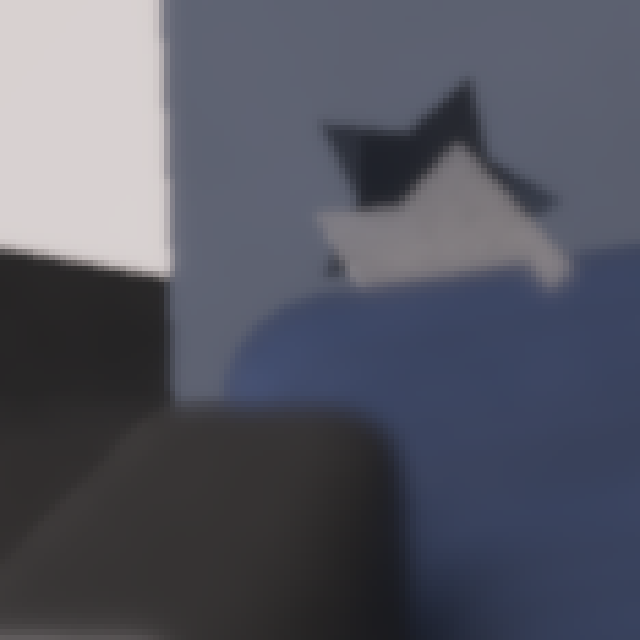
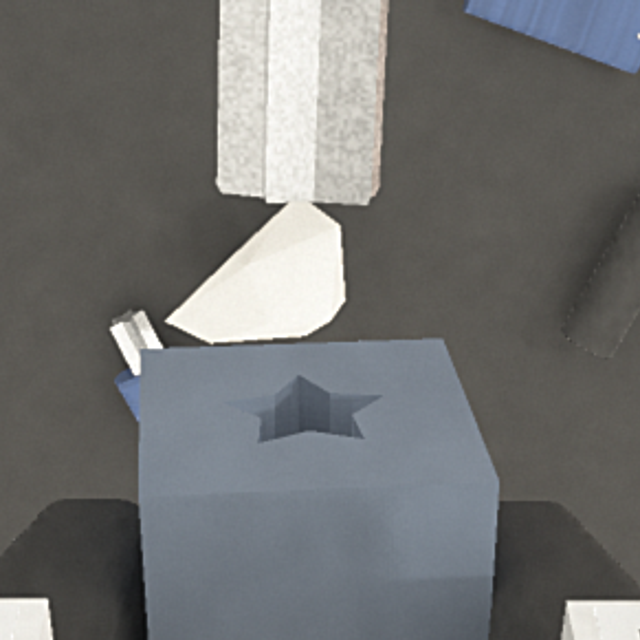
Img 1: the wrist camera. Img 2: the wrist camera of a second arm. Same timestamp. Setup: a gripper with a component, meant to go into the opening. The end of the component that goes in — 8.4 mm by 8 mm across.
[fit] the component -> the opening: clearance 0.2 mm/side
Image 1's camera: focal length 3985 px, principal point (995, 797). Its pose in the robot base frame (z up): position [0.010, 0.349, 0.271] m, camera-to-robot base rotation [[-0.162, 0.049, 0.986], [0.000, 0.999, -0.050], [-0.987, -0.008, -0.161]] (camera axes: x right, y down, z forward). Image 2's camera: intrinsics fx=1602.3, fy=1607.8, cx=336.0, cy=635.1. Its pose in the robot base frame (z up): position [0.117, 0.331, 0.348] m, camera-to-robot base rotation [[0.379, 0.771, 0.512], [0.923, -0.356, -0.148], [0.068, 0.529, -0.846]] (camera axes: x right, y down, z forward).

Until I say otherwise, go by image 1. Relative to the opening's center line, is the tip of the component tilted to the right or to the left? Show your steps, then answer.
Tip at (429, 269)
20 mm back along its center line: (579, 457)
If it were straight, that would be at (429, 421)
The difference has a component of 148.5 px to the right
At about 35.85 px/mm, that's 148.5 / 35.85 = 4.1 mm
Its rear end leans asin(4.1 / 20) = 12° that way, so its tip points to the left
Answer: left
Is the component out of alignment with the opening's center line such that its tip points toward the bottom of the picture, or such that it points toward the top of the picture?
up
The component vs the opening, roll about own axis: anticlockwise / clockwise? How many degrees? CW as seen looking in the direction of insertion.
6° anticlockwise
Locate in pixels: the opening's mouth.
(430, 200)
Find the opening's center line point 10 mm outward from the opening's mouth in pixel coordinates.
(430, 259)
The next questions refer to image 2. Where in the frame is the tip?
(303, 196)
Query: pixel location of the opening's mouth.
(305, 410)
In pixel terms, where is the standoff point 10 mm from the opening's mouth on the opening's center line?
(304, 228)
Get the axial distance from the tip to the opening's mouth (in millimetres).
11.6
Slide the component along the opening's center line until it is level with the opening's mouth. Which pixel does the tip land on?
(305, 410)
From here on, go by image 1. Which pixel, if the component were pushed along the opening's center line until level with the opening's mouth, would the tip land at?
(429, 200)
